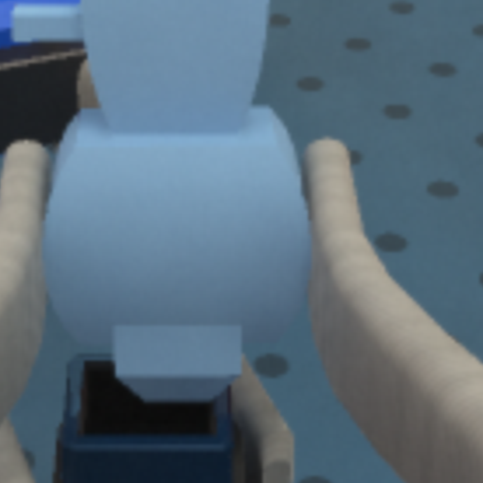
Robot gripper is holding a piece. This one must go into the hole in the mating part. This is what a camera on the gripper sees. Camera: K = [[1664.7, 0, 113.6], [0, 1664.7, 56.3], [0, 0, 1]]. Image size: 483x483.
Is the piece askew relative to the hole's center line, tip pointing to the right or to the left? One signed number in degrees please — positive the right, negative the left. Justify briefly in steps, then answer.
Tip at (177, 384)
30 mm back along its center line: (175, 123)
If it were straight, that would be at (175, 129)
The difference has a component of 0.0 px to the right
At about 9.86 px/mm, that's 0.0 / 9.86 = 0.0 mm
Its tail end leans asin(0.0 / 30) = 0° that way
Answer: 0
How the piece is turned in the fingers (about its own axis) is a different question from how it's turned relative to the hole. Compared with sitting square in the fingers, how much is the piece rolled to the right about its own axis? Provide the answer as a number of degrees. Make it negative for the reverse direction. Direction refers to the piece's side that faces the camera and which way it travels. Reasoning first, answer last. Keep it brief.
Across its tip, its midline runs from (145, 384) to (209, 384)
Square in the fingers, that would run from (145, 384) to (209, 384)
So it's rolled about 0°
Answer: 0
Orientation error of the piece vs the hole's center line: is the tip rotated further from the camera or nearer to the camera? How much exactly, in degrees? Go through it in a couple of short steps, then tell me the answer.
If it were straight, the piece would be seen about 57° from end-on
It's seen about 61° from end-on
Its tail end leans 61 - 57 = 4° further from the camera, so its tip points nearer to the camera
Answer: 4 deg nearer
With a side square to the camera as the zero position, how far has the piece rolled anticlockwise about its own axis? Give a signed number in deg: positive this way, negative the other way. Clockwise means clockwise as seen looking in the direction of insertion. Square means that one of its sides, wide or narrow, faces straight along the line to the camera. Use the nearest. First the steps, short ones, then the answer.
Across its tip, its midline runs from (145, 384) to (209, 384)
Square to the camera, that would run from (145, 384) to (209, 384)
So it's rolled about 0°
Answer: 0
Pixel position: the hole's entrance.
(147, 397)
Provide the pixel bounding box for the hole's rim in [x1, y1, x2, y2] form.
[83, 364, 211, 433]
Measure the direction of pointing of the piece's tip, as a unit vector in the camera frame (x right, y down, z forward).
[0.02, 0.95, 0.31]
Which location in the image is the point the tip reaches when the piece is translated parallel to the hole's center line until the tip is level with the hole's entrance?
(177, 395)
